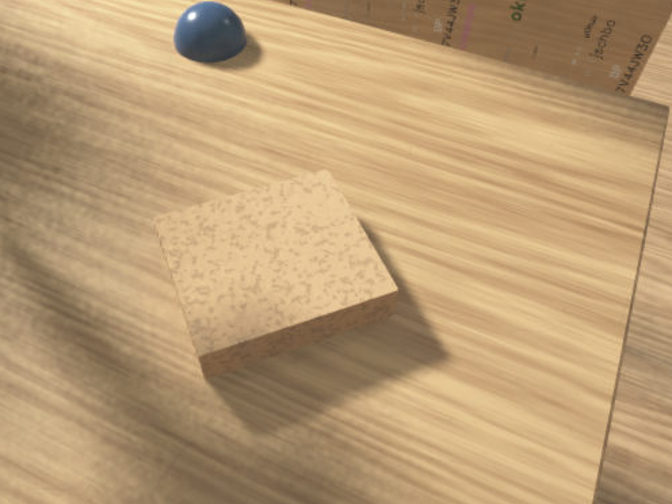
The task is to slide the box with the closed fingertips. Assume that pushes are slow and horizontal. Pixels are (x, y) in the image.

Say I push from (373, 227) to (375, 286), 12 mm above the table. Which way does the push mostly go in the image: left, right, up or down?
down

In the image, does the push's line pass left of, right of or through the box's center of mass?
Right of it

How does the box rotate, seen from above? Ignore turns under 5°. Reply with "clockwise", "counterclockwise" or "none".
clockwise
